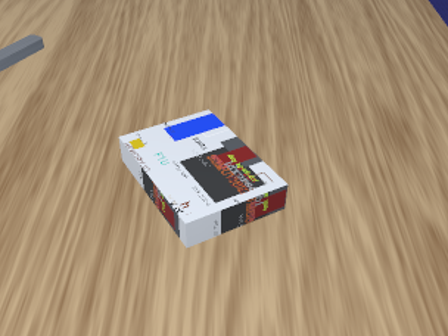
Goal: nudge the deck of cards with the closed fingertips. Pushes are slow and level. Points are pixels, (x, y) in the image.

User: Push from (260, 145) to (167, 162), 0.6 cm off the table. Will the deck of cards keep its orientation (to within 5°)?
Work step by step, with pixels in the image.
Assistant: In the image, it goes mostly left.
The center of mass is at (198, 171). Projected to the push's height, it's at (199, 176).
The push's line passes above the center of mass.
Pushing left, above the center of mass, turns it counterclockwise.
Answer: No
